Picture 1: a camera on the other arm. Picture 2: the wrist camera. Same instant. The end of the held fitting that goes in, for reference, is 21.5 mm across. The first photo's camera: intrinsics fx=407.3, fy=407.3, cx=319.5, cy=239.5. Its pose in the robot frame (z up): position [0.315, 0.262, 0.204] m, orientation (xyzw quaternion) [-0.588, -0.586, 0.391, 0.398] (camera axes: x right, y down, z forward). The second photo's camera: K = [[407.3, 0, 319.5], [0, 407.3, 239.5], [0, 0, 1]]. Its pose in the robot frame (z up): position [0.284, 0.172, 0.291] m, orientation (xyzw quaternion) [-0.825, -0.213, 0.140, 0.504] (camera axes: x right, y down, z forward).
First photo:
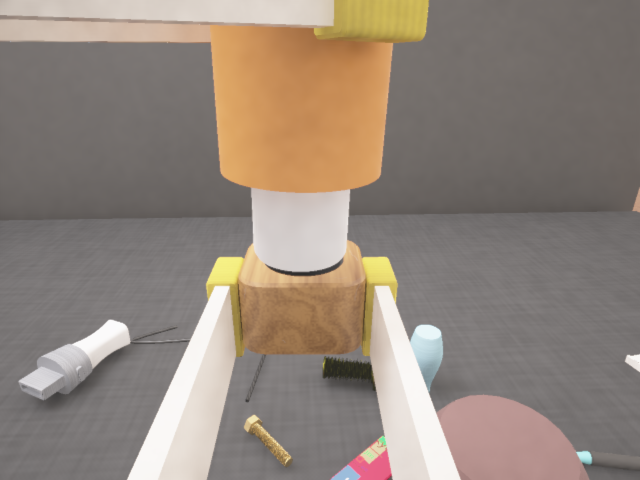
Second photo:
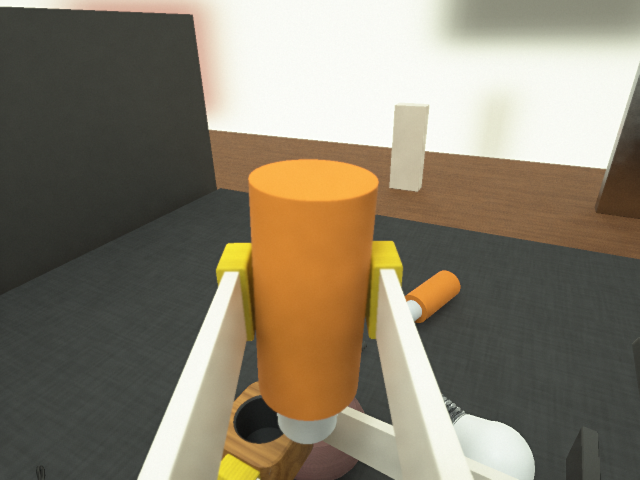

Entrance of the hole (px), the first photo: (303, 258)
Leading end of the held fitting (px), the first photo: (300, 250)
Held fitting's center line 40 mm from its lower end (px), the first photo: (302, 65)
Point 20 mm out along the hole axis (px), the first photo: (303, 192)
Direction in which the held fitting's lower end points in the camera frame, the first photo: [-0.03, 0.91, 0.42]
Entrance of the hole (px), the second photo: (262, 417)
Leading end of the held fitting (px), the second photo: (307, 418)
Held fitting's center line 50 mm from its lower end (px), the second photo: (310, 307)
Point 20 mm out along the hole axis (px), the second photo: (258, 381)
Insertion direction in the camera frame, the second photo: [0.01, 0.89, 0.45]
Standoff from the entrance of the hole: 12 mm
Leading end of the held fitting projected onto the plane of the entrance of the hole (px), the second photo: (308, 440)
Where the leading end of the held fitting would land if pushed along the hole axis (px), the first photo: (300, 294)
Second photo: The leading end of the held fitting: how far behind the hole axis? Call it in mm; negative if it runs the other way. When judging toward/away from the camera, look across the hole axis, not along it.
-13
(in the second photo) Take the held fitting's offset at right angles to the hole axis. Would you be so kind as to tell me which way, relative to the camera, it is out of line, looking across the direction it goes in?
Toward the camera
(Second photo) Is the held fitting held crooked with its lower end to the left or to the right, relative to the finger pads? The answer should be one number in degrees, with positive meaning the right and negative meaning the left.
-3
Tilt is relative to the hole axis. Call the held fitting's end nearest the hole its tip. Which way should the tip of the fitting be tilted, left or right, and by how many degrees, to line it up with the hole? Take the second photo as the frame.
Right, 3 degrees
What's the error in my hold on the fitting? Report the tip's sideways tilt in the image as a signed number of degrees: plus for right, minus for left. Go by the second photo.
-3°
